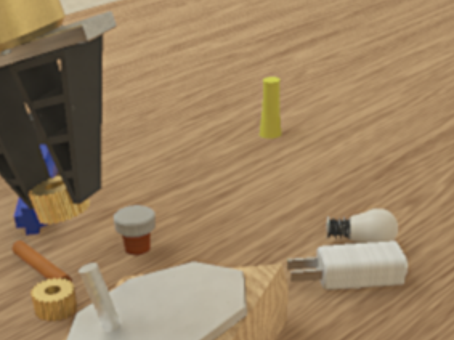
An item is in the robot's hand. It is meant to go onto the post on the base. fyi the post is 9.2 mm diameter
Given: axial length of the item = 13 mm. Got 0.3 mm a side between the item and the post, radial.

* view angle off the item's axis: 71°
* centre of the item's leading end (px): (64, 211)
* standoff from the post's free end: 28.7 mm
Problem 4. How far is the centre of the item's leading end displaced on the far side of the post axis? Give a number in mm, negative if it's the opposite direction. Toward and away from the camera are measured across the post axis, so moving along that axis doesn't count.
+0.2
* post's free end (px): (88, 267)
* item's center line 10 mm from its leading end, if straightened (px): (56, 191)
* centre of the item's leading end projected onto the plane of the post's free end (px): (87, 267)
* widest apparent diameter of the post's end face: 20 px
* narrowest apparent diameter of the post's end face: 7 px
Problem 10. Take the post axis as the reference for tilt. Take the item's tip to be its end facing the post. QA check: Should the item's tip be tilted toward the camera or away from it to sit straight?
The tip should be tilted 3° toward the camera.
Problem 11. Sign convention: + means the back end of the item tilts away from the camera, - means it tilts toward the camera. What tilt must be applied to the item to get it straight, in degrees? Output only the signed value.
+3
